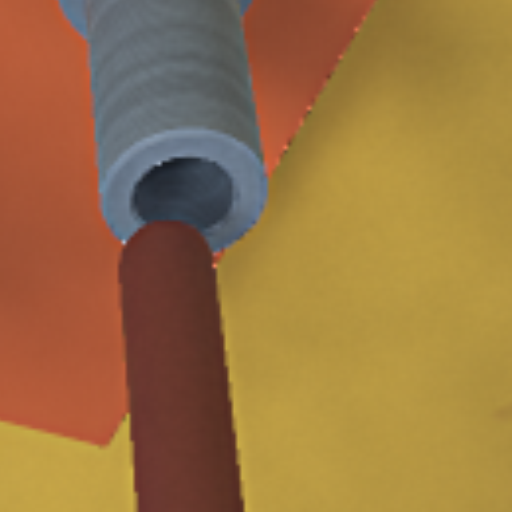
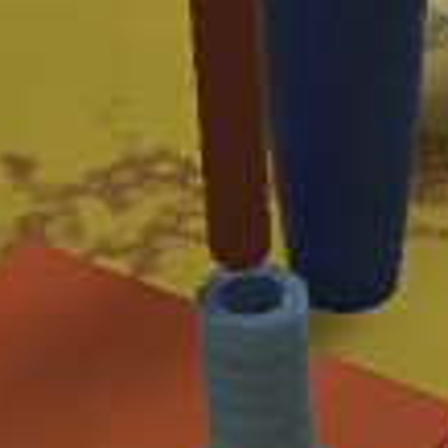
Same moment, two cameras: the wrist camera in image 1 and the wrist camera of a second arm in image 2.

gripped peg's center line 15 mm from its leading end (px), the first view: (179, 405)
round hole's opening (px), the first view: (184, 199)
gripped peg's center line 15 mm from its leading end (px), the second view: (233, 137)
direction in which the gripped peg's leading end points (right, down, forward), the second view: [-0.08, 0.77, 0.64]
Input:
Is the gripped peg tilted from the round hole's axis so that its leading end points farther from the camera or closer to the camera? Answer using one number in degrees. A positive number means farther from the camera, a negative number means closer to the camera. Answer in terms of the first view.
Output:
0
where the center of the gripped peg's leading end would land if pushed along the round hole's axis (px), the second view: (242, 282)
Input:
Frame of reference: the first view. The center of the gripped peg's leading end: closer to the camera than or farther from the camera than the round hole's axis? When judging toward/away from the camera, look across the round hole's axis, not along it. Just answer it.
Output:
farther
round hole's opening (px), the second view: (251, 292)
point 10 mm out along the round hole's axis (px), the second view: (246, 210)
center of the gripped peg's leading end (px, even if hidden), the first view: (163, 236)
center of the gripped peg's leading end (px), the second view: (241, 265)
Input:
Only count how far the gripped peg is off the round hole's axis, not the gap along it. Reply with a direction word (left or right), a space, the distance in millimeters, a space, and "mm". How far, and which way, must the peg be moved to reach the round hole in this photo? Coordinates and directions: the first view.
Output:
right 1.6 mm
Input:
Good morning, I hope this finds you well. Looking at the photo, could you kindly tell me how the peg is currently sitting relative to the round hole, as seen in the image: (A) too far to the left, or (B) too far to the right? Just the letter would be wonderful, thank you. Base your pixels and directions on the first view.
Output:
A
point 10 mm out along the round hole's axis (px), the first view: (197, 307)
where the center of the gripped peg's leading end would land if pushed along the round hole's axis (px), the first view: (161, 215)
